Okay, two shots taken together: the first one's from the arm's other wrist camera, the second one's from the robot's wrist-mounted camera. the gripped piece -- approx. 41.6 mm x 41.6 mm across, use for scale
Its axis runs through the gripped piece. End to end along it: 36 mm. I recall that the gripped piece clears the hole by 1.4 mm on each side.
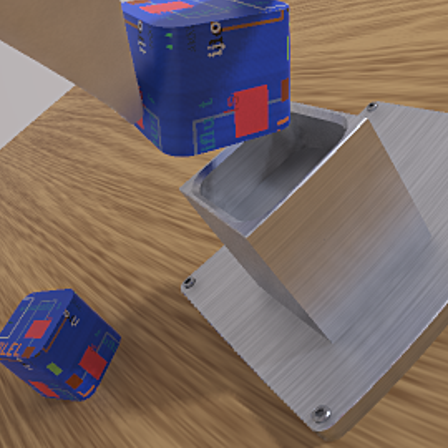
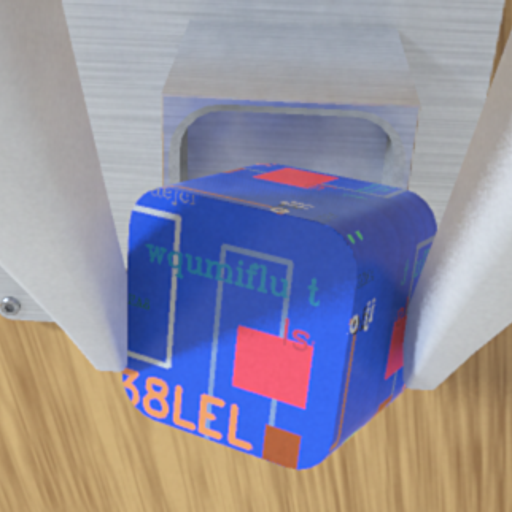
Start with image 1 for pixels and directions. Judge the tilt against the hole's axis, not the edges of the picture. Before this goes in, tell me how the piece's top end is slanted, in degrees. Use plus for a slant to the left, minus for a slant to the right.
-30°
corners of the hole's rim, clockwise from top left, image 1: (188, 184), (277, 104), (352, 122), (248, 225)
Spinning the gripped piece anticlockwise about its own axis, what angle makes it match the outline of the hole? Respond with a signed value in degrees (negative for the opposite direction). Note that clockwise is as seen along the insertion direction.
0
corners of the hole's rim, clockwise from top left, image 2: (178, 112), (401, 122), (375, 314), (178, 303)
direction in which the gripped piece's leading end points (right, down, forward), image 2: [0.52, -0.30, 0.80]
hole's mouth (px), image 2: (282, 219)
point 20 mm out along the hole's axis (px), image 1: (233, 110)
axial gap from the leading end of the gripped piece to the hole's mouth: 24 mm
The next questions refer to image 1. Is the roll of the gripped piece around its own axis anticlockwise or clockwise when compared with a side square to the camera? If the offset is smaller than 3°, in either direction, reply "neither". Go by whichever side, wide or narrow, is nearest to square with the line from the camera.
anticlockwise
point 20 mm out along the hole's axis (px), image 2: (280, 262)
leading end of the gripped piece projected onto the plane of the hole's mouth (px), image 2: (320, 229)
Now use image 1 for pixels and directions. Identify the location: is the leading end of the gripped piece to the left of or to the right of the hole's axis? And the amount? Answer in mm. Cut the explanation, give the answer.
8 mm left
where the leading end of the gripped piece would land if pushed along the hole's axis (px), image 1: (244, 172)
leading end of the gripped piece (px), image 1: (205, 118)
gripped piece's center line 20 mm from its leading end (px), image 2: (273, 307)
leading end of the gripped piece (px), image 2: (322, 282)
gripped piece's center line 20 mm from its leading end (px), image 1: (201, 56)
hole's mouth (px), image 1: (265, 157)
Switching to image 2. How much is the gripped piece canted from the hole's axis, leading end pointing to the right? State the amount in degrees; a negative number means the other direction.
27
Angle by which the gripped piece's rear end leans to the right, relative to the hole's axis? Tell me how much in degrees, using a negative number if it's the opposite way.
-27
